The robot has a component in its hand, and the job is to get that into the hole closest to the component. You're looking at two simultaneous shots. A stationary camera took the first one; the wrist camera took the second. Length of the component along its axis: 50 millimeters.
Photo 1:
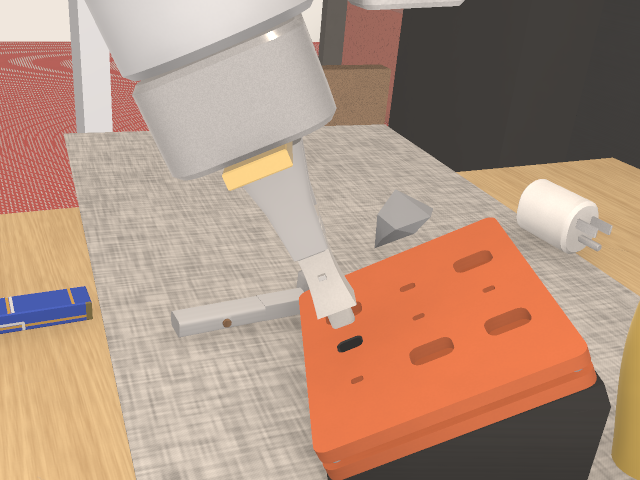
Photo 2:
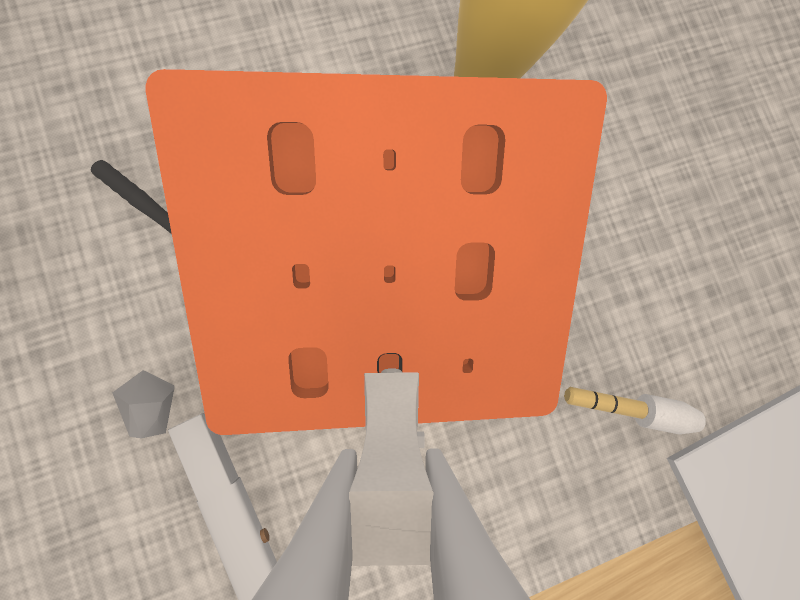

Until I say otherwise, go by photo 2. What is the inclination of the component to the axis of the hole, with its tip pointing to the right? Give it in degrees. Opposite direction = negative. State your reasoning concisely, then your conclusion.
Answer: Tip at (391, 383)
30 mm back along its center line: (391, 453)
If it were straight, that would be at (403, 456)
The difference has a component of 11.4 px to the left
At about 4.57 px/mm, that's 11.4 / 4.57 = 2.5 mm
Its rear end leans asin(2.5 / 30) = 5° that way, so its tip points to the right
=> 5
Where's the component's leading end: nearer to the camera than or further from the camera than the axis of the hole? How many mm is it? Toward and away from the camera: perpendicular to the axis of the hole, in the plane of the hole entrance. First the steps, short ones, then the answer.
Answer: Photo 2: tip at (391, 383), hole at (389, 369)
Photo 1: tip at (343, 322), hole at (349, 343)
Let g be the gap along the axis, d the offset away from photo 2's camera, and s the offset to the right in photo 2
s ≈ -0.1 mm
In photo 2 it looks 4.0 mm out along the axis: 0.5 g + 0.86 d = 4.0
In photo 1 it looks 9.0 mm out along the axis: 0.83 g - 0.56 s = 9.0
Solving: g = 10.8 mm, d = -1.6 mm
=> 1.6 mm nearer
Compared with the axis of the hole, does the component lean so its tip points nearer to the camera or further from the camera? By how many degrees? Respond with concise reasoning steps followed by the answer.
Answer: If it were straight, the component would be seen about 32° from end-on
It's seen about 30° from end-on
Its rear end leans 32 - 30 = 2° nearer to the camera, so its tip points further from the camera
=> 2° further
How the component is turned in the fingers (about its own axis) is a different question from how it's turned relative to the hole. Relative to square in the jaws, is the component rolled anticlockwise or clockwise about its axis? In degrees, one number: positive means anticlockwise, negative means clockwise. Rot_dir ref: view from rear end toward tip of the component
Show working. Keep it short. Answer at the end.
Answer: Across its tip, its midline runs from (380, 383) to (402, 383)
Square in the fingers, that would run from (380, 383) to (402, 383)
So it's rolled about 0°
=> 0
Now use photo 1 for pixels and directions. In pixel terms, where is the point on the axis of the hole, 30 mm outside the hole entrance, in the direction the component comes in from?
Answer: (322, 287)
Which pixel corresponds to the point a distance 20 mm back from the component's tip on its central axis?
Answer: (326, 281)
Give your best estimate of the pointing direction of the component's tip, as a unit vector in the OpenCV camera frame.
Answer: [0.36, 0.86, 0.36]
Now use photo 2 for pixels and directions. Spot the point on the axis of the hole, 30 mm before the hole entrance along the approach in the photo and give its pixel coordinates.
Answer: (399, 431)
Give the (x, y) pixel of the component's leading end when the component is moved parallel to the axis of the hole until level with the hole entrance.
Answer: (388, 365)
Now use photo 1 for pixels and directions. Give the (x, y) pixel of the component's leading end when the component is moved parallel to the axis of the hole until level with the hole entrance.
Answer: (353, 342)
